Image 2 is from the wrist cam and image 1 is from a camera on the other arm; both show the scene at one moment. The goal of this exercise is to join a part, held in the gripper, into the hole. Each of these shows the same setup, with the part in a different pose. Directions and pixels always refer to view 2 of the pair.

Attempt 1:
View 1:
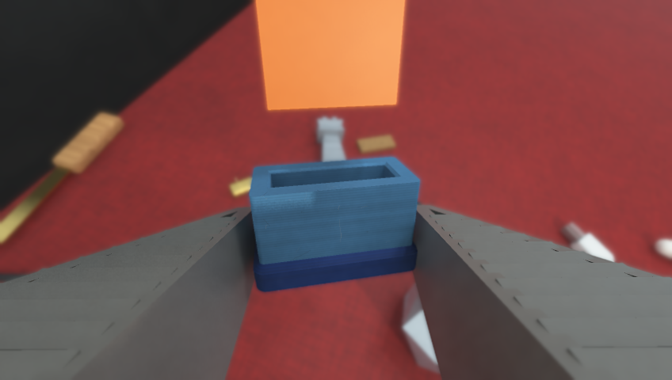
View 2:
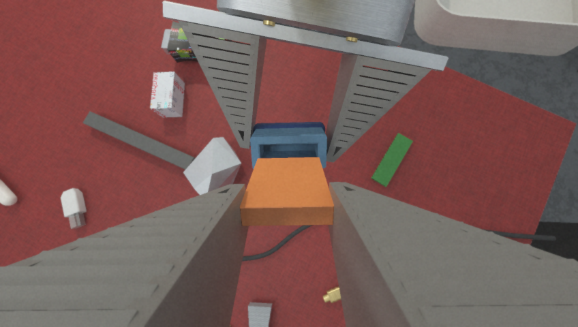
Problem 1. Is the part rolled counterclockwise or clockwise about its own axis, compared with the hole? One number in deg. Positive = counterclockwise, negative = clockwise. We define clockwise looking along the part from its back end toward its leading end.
0
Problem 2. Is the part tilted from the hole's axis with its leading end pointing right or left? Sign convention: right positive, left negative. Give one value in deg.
0
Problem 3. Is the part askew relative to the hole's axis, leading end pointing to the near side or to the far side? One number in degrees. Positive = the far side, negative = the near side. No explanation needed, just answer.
0
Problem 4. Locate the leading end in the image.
[288, 164]
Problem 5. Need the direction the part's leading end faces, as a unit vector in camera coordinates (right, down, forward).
[0.01, -0.36, 0.93]

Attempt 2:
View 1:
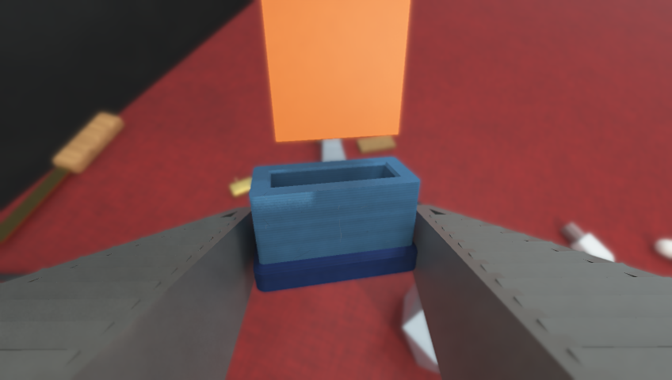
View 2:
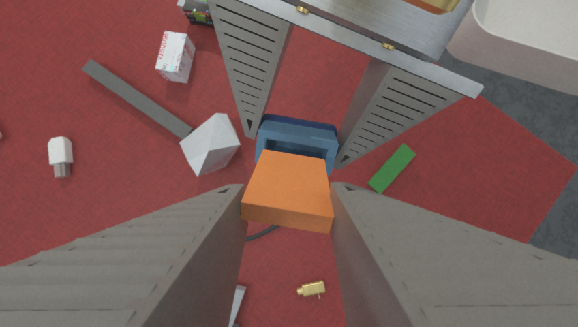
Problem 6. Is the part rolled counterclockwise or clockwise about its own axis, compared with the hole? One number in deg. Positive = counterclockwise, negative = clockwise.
0
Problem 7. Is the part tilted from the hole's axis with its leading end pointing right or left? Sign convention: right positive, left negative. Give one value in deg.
0
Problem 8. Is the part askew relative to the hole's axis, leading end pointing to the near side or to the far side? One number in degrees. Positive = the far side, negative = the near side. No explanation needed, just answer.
0
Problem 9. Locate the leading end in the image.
[292, 160]
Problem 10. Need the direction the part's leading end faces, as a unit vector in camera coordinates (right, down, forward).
[0.06, -0.42, 0.91]

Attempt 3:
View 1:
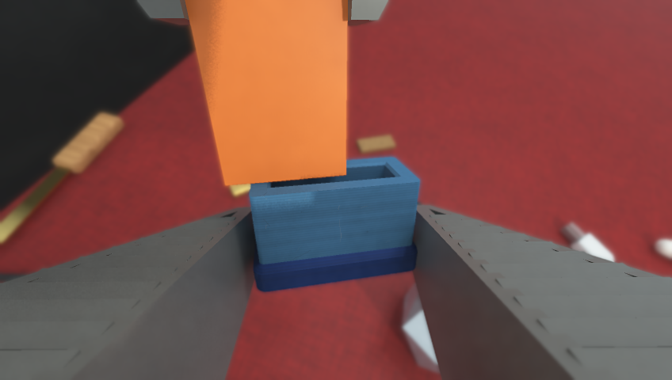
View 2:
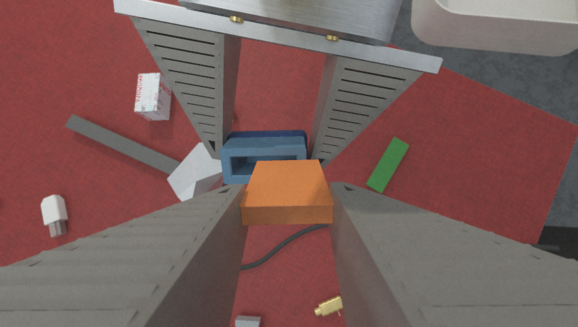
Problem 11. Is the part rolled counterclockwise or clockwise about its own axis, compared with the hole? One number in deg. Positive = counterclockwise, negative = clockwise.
0
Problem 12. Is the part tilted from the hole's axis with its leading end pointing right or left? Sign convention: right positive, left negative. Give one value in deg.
0
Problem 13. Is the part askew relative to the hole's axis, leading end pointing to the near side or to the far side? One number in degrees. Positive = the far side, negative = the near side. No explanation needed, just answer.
2
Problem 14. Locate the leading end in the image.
[288, 166]
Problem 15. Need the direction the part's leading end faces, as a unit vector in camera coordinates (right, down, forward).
[0.00, -0.33, 0.95]

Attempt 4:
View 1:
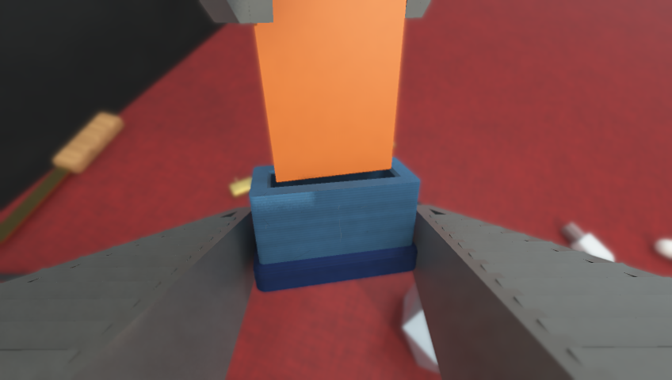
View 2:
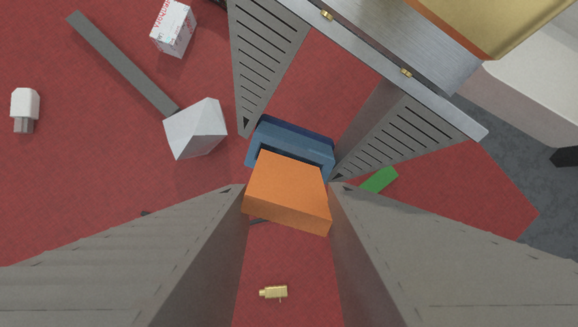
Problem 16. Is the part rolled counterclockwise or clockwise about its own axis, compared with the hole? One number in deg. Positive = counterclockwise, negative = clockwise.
1
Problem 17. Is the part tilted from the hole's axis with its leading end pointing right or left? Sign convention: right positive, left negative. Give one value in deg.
-3
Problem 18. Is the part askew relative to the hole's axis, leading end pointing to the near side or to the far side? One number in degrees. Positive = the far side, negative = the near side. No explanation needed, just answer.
5
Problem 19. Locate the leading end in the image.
[288, 164]
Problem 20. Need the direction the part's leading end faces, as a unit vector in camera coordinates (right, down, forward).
[0.01, -0.36, 0.93]

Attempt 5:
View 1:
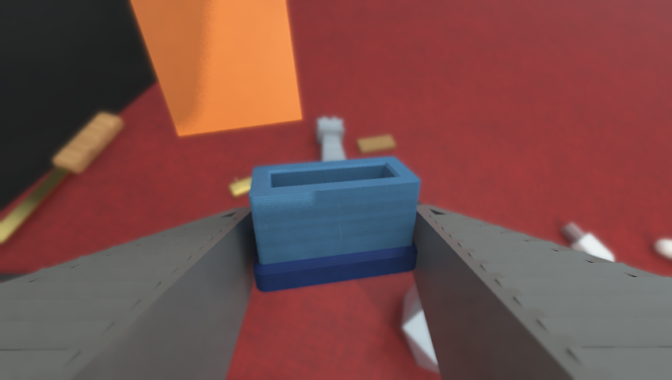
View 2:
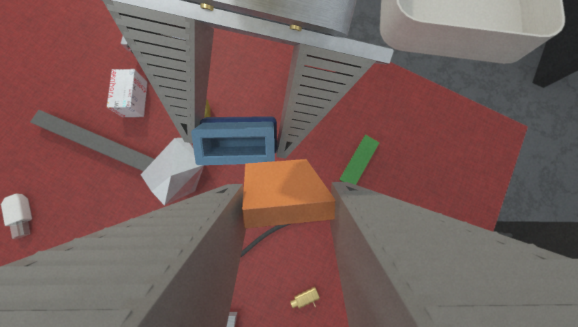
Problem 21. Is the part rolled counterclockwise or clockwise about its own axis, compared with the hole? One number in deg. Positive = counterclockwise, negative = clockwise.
1
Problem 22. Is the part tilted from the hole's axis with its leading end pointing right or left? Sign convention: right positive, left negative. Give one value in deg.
-4
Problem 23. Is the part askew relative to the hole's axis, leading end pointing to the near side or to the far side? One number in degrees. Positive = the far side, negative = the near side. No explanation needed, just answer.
3
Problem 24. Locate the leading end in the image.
[276, 168]
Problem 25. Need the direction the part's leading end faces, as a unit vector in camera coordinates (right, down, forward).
[-0.14, -0.31, 0.94]
